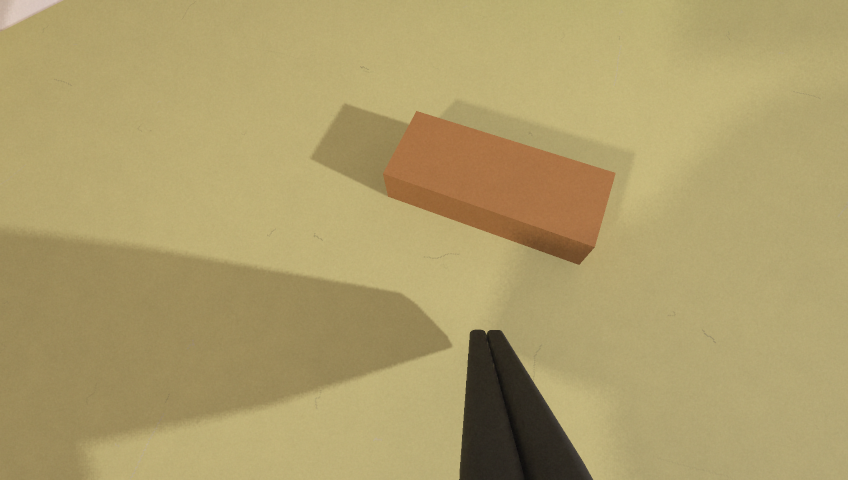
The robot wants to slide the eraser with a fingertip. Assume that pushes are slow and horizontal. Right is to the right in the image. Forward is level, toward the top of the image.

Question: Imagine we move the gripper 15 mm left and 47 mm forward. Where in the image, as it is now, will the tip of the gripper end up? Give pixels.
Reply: [417, 166]

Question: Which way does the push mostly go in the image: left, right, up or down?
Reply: up

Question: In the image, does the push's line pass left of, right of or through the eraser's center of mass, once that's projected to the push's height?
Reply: Left of it

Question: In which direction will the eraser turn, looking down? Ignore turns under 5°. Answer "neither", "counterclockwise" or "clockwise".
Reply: clockwise

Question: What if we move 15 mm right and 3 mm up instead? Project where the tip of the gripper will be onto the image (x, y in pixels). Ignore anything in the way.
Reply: [557, 342]
